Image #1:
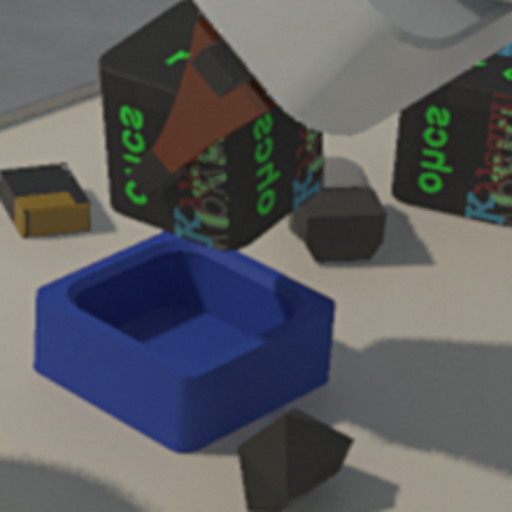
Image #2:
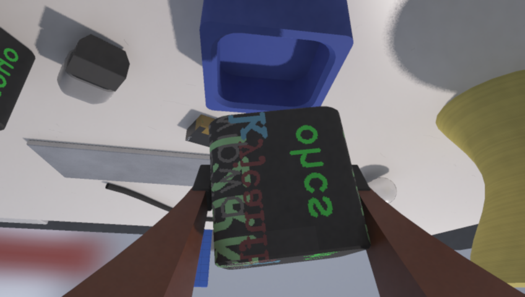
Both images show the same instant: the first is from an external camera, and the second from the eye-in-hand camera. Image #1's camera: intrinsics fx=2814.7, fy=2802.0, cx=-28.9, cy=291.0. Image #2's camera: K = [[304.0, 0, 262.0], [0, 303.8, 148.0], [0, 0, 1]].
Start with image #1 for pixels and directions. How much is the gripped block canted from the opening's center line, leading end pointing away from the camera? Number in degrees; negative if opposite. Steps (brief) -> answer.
Leading end at [217, 194]
10 mm back along its center line: [215, 158]
If it were straight, that would be at [220, 157]
The difference has a component of 1.5 px nearer to the camera
At about 1.97 px/mm, that's 1.5 / 1.97 = 0.8 mm
Its tail end leans asin(0.8 / 10) = 5° that way, so its leading end points further from the camera
=> 5
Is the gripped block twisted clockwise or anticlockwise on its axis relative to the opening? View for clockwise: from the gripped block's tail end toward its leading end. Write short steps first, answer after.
Across its leading end, its midline runs from [152, 172] to [284, 218]
Matched to the opening, that would run from [158, 167] to [278, 222]
So it's rolled about 7° anticlockwise
=> Anticlockwise
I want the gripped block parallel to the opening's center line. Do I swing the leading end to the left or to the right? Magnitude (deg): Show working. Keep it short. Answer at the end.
Leading end at [217, 194]
10 mm back along its center line: [215, 158]
If it were straight, that would be at [220, 157]
The difference has a component of 4.6 px to the left
At about 4.32 px/mm, that's 4.6 / 4.32 = 1.1 mm
Its tail end leans asin(1.1 / 10) = 6° that way, so its leading end points to the right
=> 6 degrees left
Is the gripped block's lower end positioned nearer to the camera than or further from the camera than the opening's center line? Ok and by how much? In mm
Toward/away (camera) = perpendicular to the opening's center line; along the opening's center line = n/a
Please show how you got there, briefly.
Image #1: leading end at [217, 194], opening at [185, 297]
Image #2: leading end at [272, 138], opening at [268, 79]
Let g be the gap along the axis, d the offset away from image #1's camera, and s the offset to the right in image #1
s ≈ 5.8 mm
In image #1 it looks 24.6 mm out along the axis: 0.86 g + 0.5 d = 24.6
In image #2 it looks 1.4 mm across the axis (right is positive): -0.83 d - 0.56 s = 1.4
Solving: g = 31.9 mm, d = -5.6 mm
=> 5.6 mm nearer
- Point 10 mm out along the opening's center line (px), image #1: [188, 261]
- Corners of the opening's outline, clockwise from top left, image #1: [60, 292], [183, 237], [311, 302], [188, 363]
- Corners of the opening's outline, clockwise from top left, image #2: [215, 34], [336, 47], [306, 111], [217, 104]
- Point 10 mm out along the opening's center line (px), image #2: [268, 99]
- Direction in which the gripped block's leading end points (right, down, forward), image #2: [-0.11, -0.91, 0.39]
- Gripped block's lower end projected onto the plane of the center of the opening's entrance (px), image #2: [272, 66]
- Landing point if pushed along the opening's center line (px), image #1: [209, 310]
